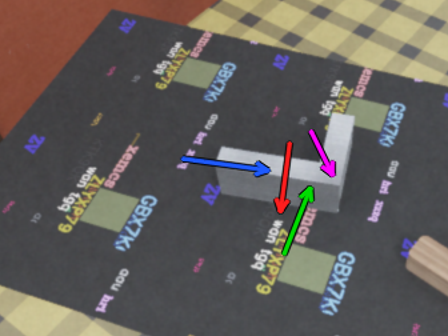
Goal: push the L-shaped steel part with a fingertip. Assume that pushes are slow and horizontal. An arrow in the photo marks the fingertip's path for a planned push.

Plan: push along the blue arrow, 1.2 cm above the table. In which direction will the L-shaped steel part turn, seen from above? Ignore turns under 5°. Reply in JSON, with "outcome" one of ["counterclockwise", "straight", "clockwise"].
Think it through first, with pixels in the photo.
The push goes from [183, 158] to [267, 170].
In the photo, it goes mostly right.
The center of mass is at [300, 170]. Projected to the push's height, it's at [300, 175].
The push's line passes through the center of mass.
Pushing right, through the center of mass, slides it with almost no turn.
Answer: {"outcome": "straight"}
